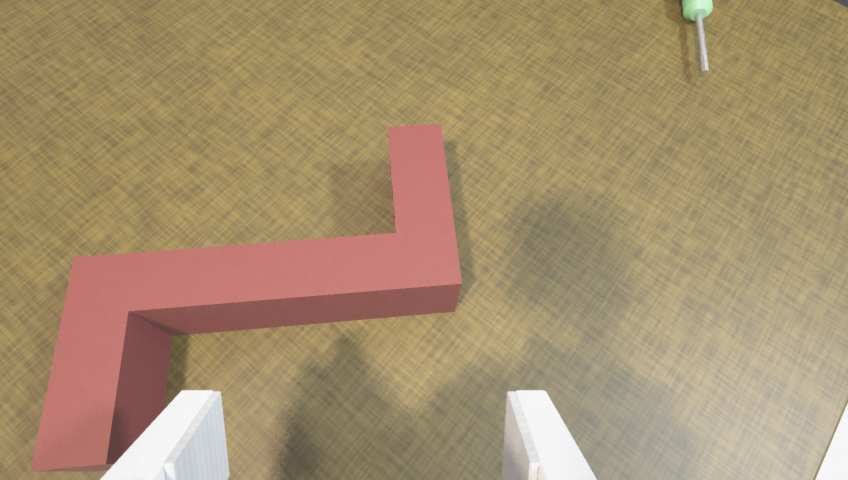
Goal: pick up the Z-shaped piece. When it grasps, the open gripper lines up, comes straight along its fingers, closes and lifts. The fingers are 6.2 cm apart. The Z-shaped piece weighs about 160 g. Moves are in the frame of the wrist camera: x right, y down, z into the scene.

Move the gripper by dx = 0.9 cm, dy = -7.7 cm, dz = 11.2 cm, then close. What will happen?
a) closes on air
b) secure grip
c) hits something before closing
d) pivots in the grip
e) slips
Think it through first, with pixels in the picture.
Open fingertips: [344, 162] and [484, 164]
Their height above the table: 1.2 cm
Way in: clear.
The fingers overlap it by 3.8 cm from their tips.
Width at the pads: 2.3 cm
Once gripped, the pads press on it head-on.
Weight: about 160 g
Center of mass: [279, 286]
The pads can hold that.
Answer: b

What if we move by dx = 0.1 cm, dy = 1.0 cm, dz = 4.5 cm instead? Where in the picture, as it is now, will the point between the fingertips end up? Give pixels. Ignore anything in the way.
[387, 410]

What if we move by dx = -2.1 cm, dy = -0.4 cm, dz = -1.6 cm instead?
[247, 445]

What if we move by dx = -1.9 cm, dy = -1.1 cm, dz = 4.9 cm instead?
[323, 340]

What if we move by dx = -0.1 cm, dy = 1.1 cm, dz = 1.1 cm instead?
[367, 462]

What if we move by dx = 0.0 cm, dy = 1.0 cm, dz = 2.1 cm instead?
[373, 440]

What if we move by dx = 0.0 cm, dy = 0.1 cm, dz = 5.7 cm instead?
[385, 372]

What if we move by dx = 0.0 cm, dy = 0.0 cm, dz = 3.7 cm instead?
[380, 386]

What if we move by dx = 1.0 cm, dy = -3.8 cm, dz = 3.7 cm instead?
[414, 257]
